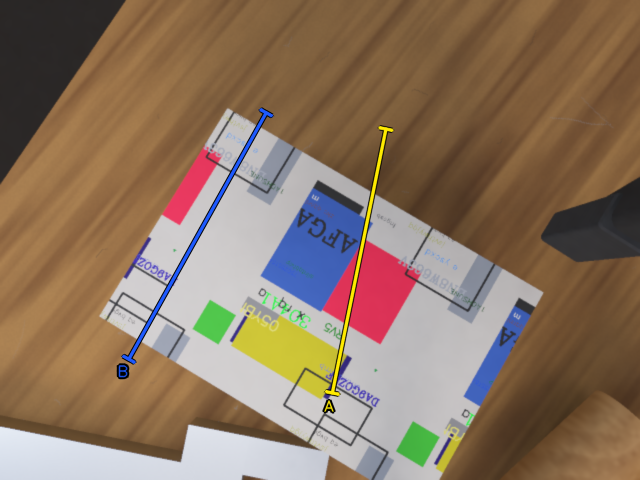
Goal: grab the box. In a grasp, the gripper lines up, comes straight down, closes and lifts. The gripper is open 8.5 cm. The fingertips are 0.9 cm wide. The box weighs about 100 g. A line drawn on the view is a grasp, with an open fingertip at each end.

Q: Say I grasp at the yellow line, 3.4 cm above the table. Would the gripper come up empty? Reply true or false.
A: true
